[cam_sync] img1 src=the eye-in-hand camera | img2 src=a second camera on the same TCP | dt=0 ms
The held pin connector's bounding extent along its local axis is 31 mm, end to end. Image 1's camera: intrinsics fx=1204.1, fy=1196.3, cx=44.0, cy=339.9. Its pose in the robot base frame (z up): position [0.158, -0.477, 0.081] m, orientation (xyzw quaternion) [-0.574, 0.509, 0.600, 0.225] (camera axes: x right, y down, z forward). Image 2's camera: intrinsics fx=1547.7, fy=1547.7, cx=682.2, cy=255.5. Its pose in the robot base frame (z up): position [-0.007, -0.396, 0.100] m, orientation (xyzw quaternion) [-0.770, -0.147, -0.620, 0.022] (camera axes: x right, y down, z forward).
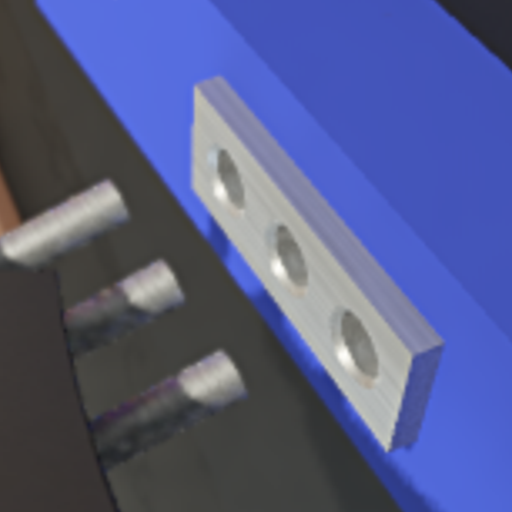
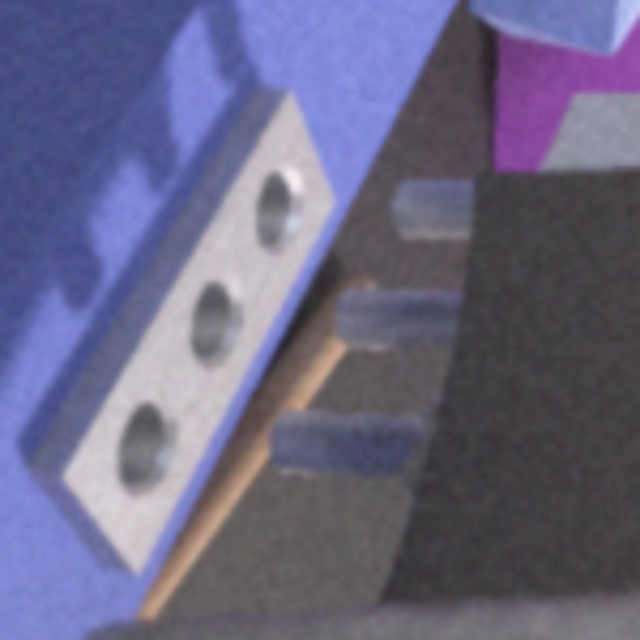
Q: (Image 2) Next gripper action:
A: Swing the held pin connector's rear end 6° toward the bottom of the picture and 10° to the far side, pivoting on its leading end. Move the held pin connector 2.1 mm toward the bottom of the picture and 1.2 mm to the near side. Then guide it straight in.
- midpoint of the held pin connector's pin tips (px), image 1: [172, 282]
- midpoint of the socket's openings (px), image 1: [286, 259]
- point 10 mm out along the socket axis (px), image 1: [192, 295]
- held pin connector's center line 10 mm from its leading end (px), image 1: [80, 331]
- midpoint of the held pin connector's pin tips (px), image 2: [351, 317]
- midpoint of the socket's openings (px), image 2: [217, 321]
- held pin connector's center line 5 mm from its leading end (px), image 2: [405, 319]
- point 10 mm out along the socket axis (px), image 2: [331, 341]
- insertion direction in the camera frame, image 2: [-0.96, -0.15, 0.23]
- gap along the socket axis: 10.8 mm
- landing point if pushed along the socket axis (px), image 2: [230, 296]
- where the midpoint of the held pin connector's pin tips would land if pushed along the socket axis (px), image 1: [273, 243]

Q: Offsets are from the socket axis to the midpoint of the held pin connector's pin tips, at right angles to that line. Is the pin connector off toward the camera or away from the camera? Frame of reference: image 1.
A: away from the camera

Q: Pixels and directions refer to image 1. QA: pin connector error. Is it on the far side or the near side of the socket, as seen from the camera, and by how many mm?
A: Far side, 1.6 mm
